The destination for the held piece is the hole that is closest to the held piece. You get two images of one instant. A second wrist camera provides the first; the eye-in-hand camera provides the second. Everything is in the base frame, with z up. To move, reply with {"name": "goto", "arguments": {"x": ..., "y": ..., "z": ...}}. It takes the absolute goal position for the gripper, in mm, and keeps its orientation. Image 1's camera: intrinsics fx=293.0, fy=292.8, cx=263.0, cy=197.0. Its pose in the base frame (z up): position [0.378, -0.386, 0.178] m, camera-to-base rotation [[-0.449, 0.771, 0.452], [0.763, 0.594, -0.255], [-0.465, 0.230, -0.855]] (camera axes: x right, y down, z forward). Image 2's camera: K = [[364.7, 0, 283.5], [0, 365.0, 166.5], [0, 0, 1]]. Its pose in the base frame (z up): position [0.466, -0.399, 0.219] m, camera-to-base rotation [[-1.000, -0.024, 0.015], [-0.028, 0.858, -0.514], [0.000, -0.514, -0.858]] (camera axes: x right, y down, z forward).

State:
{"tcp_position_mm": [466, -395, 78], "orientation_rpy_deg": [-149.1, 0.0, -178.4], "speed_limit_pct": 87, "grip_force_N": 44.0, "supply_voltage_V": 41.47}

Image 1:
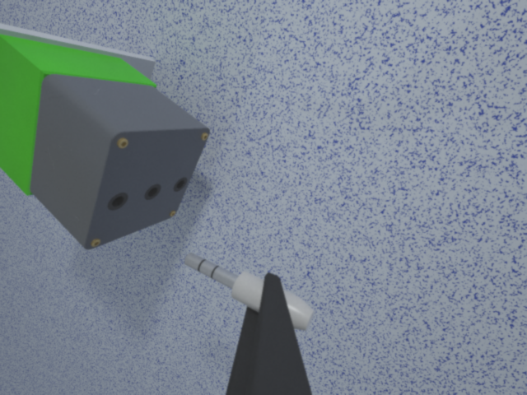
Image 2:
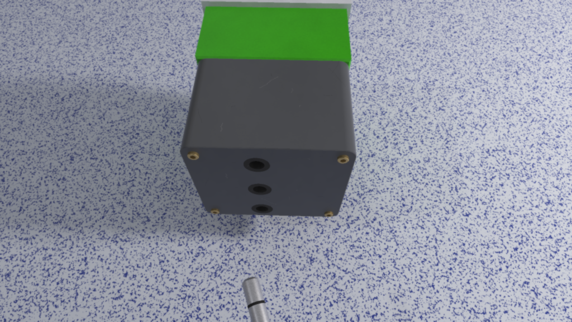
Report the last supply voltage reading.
41.47 V
